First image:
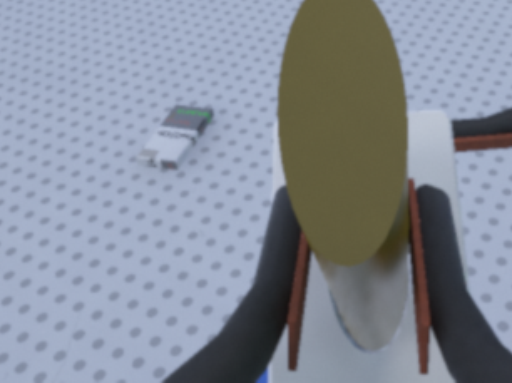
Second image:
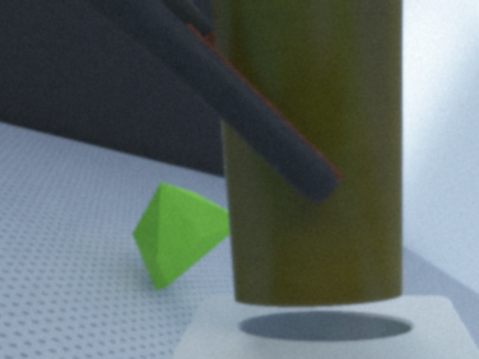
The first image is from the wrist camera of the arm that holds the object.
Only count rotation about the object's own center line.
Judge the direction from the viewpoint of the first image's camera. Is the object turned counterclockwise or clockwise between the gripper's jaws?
Counterclockwise

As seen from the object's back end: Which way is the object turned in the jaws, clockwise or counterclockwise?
Counterclockwise
